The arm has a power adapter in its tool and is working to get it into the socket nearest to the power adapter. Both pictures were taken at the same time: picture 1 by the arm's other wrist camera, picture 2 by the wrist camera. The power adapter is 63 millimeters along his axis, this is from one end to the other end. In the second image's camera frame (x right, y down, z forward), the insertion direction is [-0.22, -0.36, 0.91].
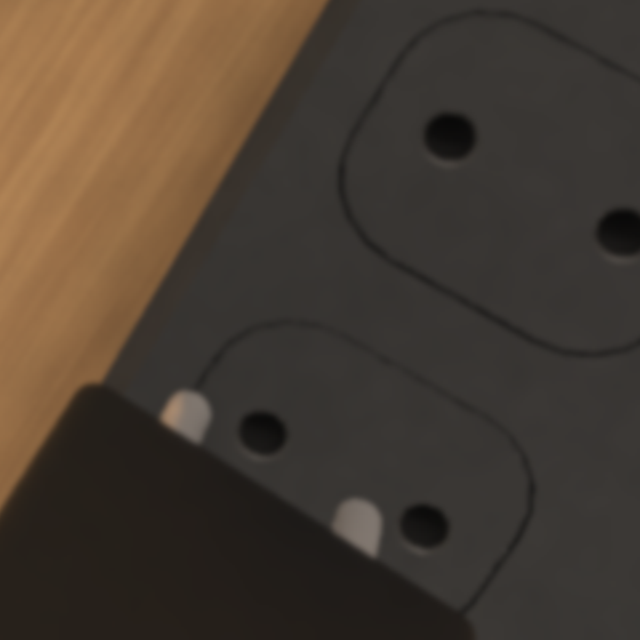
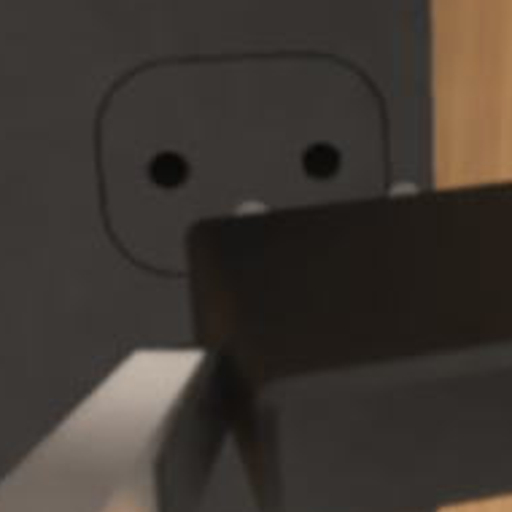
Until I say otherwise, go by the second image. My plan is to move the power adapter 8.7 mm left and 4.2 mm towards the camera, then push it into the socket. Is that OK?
No. Tilt the power adapter's tail end 7° left, pivoting on its tip. Then make that move, and slide it straight in.
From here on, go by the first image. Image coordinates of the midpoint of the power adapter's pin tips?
(273, 463)
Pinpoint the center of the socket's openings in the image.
(343, 482)
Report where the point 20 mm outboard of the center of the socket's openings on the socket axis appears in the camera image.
(341, 599)
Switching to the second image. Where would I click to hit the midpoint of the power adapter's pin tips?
(327, 207)
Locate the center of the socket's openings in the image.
(246, 166)
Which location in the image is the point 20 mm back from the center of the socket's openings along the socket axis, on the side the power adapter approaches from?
(254, 221)
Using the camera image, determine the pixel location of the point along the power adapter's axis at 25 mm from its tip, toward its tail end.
(377, 282)
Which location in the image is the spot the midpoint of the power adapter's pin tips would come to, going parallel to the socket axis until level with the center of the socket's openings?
(320, 183)
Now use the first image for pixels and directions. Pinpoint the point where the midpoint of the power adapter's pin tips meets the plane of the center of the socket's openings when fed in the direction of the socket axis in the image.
(277, 415)
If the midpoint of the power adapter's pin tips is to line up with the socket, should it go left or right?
Right
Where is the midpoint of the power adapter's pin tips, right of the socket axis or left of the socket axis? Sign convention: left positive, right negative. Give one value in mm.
7.0
